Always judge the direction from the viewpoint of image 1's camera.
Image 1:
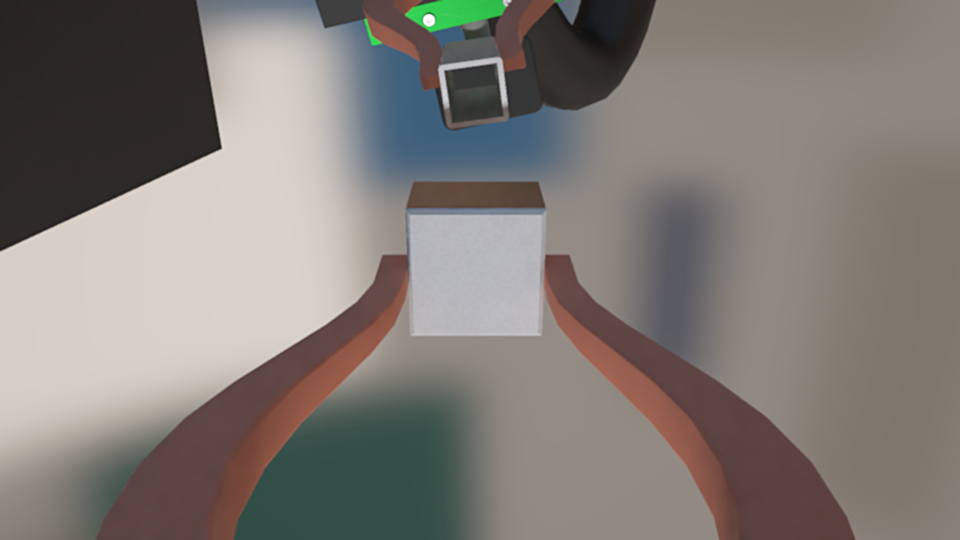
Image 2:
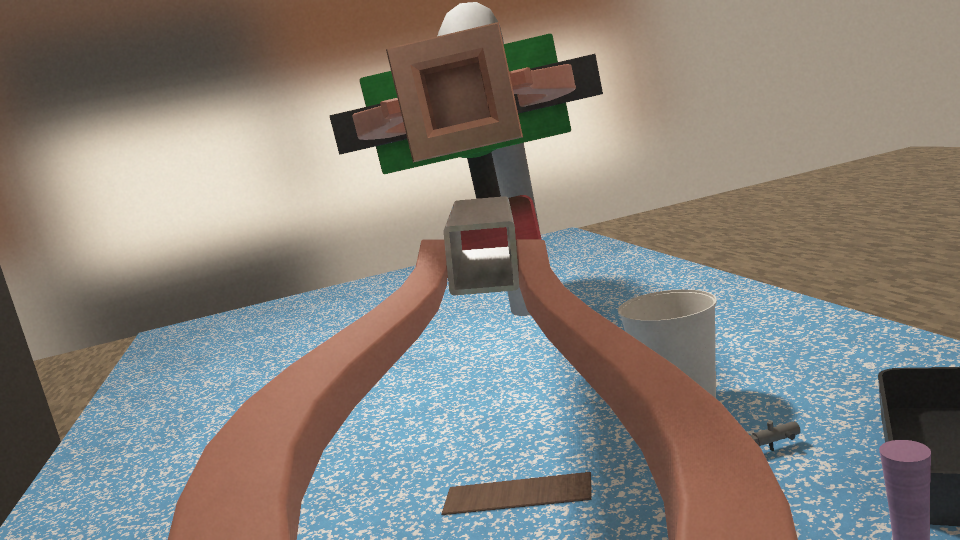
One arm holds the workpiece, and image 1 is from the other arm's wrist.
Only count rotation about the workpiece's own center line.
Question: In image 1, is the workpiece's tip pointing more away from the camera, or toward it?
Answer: toward
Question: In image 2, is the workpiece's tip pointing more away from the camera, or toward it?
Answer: away
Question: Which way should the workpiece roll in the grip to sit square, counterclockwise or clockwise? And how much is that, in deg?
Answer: counterclockwise, 5°
